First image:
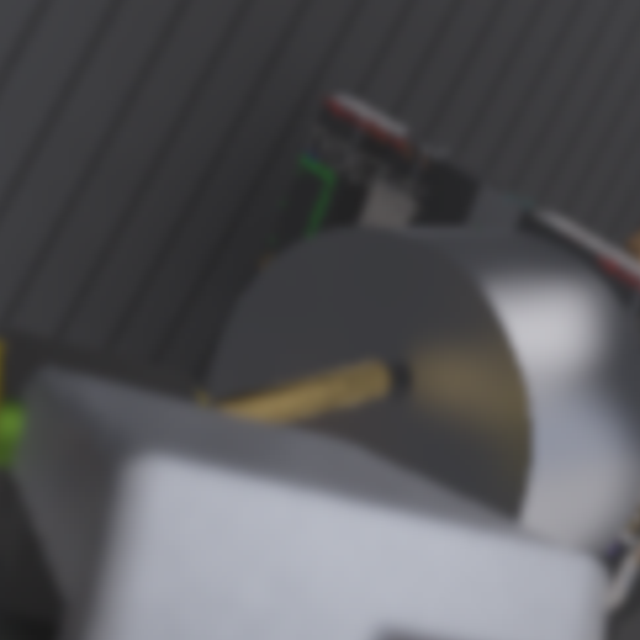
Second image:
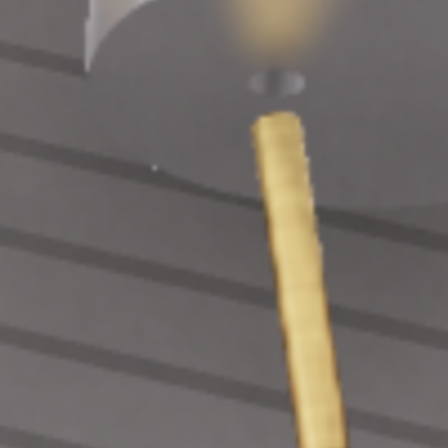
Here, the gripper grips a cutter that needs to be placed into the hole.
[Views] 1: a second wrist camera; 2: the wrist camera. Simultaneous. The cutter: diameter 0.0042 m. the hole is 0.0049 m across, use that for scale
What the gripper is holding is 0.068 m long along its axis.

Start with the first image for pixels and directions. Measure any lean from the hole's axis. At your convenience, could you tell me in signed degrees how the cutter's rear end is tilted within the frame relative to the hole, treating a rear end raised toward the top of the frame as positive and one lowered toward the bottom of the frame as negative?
-6°
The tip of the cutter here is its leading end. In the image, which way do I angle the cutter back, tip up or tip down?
Tip down
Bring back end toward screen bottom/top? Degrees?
Toward screen top, 6°
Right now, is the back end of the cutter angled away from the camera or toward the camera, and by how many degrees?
Away from the camera, 4 degrees
